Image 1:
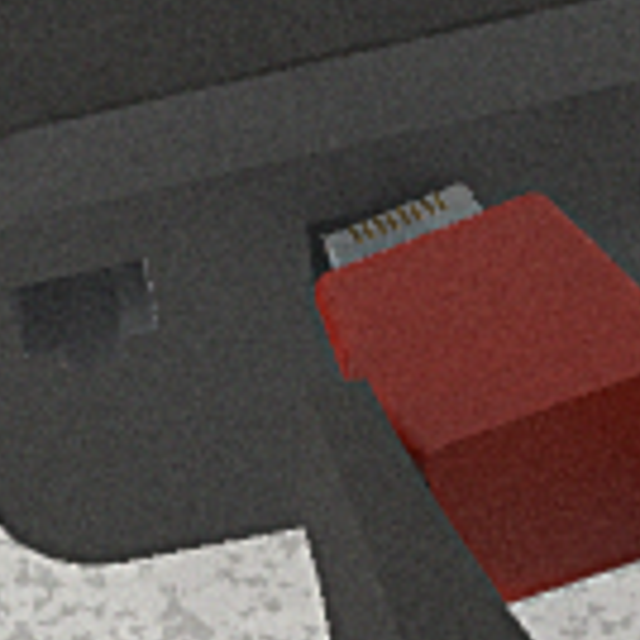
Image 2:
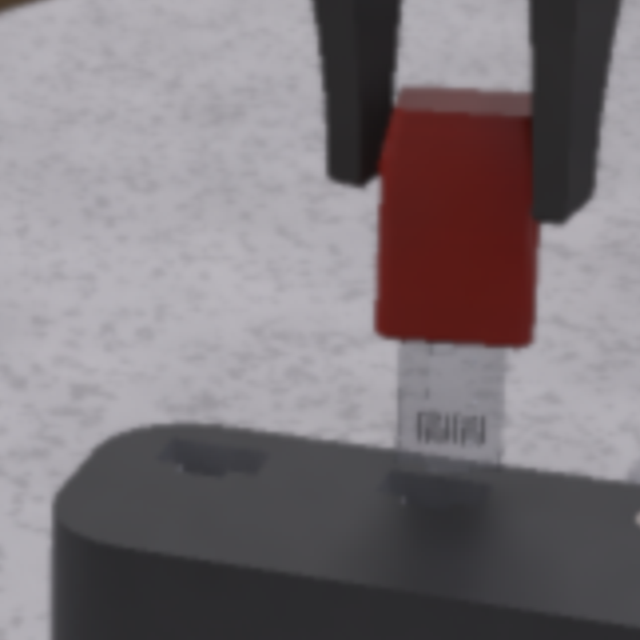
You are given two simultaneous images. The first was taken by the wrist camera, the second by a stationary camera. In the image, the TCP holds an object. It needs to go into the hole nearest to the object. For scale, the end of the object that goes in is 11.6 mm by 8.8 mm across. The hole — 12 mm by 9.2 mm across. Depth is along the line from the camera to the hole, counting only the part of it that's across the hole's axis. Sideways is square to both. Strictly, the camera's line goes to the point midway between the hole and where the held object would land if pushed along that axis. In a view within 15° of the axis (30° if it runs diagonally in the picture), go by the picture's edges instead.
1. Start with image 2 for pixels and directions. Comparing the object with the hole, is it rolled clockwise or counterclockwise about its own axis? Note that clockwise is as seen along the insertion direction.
Counterclockwise

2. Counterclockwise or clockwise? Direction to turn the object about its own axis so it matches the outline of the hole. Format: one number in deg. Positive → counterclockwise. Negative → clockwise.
-11

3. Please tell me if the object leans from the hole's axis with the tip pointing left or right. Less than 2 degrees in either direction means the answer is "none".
none

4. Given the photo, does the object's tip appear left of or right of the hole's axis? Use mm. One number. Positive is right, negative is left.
1

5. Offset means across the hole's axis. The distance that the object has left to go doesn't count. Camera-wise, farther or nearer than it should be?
Farther

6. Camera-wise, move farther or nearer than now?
Nearer

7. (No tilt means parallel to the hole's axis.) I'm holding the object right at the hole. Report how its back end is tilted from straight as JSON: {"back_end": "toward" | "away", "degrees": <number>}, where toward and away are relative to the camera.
{"back_end": "away", "degrees": 4}

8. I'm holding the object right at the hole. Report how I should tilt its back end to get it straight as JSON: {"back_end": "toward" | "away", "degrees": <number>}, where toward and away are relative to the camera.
{"back_end": "toward", "degrees": 4}
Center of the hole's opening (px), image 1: [380, 245]
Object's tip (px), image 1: [402, 244]
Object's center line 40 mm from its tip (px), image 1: [568, 489]
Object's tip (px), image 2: [449, 457]
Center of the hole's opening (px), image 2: [435, 488]
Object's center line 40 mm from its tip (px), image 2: [465, 105]
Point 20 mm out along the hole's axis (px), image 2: [442, 317]
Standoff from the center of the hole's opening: 3 mm
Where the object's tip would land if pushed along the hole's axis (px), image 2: [447, 485]
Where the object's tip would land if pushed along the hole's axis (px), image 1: [392, 228]
